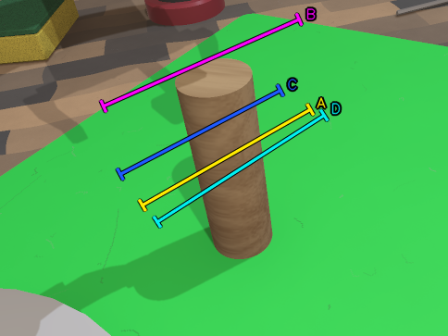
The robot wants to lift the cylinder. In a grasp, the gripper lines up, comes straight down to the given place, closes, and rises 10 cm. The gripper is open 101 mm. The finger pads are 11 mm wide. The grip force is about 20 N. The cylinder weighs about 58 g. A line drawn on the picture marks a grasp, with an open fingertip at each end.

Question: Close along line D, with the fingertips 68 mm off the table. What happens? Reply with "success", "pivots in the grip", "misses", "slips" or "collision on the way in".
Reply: slips
